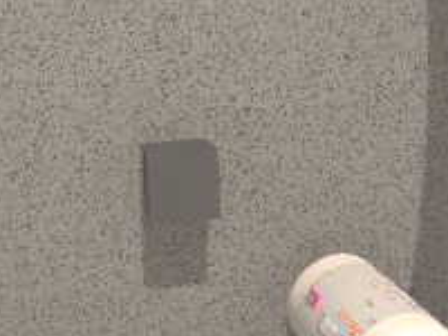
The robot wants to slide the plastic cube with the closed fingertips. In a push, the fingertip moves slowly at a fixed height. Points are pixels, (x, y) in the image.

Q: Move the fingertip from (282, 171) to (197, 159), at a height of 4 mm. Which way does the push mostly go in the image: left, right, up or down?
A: left

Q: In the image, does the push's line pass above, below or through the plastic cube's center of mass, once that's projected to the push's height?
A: Above it

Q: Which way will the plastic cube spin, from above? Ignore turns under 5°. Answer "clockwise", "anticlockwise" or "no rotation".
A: anticlockwise
